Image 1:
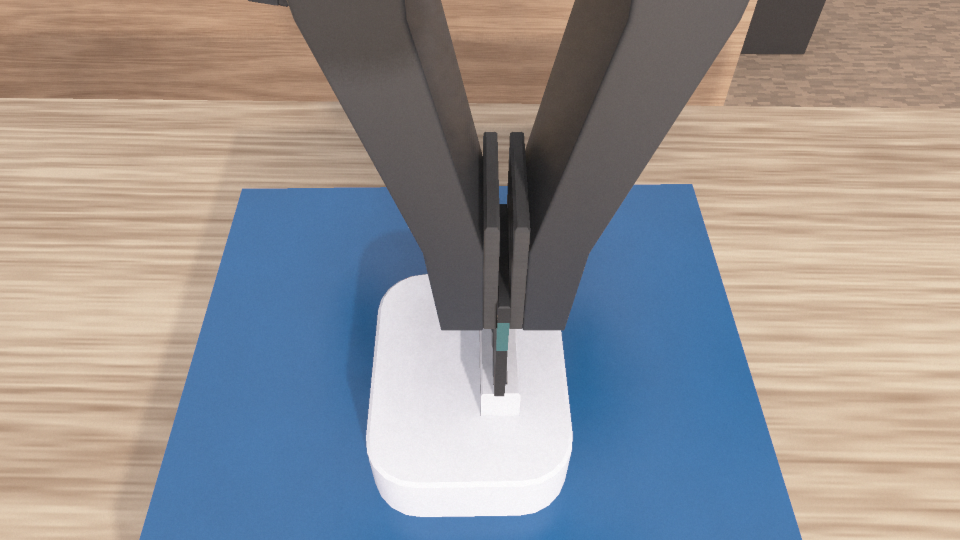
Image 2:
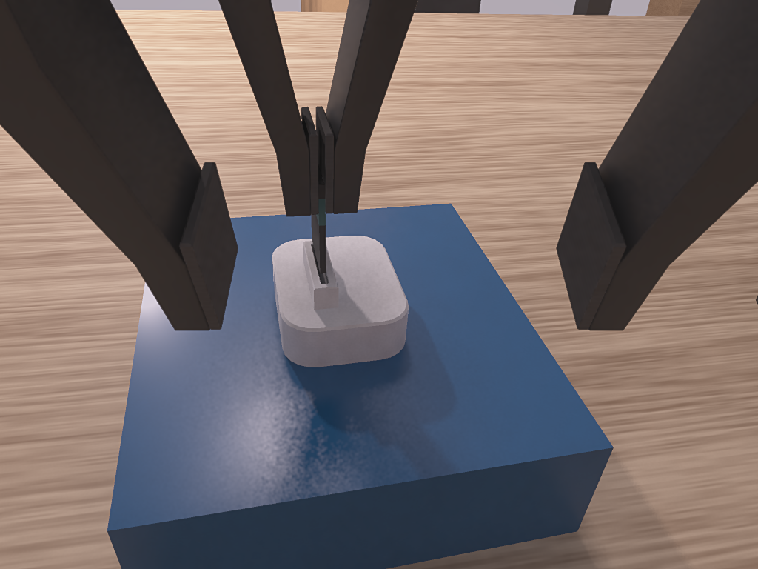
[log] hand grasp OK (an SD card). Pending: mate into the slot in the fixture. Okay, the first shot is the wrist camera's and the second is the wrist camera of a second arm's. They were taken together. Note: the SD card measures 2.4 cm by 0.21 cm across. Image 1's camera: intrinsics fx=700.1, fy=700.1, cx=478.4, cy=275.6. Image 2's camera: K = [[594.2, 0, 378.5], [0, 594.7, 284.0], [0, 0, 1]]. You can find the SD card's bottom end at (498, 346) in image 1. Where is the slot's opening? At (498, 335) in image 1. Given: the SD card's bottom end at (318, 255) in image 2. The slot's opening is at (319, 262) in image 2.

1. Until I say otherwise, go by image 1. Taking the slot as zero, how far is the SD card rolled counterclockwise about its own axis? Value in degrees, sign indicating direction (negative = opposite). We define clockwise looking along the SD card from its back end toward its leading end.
-1
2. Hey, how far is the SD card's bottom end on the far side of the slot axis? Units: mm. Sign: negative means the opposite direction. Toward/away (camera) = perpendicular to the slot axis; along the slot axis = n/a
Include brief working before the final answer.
Image 1: leading end at (498, 346), slot at (498, 335)
Image 2: leading end at (318, 255), slot at (319, 262)
Let g be the gap along the axis, d the offset away from image 1's camera, and s the offset to the right in image 1
s ≈ 0.1 mm
In image 1 it looks -2.4 mm out along the axis: 0.57 g + 0.82 d = -2.4
In image 2 it looks 2.5 mm out along the axis: 0.83 g - 0.56 d - 0.04 s = 2.5
Solving: g = 0.7 mm, d = -3.4 mm
Answer: -3.4
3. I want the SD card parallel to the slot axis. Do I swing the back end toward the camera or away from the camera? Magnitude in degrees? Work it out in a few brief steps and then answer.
Leading end at (498, 346)
30 mm back along its center line: (502, 259)
If it were straight, that would be at (501, 253)
The difference has a component of 5.6 px toward the camera
At about 4.13 px/mm, that's 5.6 / 4.13 = 1.4 mm
Its back end leans asin(1.4 / 30) = 3° that way, so its leading end points away from the camera
Answer: away, 3°
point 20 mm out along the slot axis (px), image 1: (500, 276)
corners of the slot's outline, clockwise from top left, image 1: (490, 291), (502, 291), (506, 383), (494, 383)
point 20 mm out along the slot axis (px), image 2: (319, 211)
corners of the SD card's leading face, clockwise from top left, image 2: (311, 239), (317, 238), (326, 273), (320, 274)
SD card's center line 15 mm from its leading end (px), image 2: (317, 217)
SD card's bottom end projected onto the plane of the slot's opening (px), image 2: (318, 257)
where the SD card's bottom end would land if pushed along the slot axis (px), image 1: (498, 348)
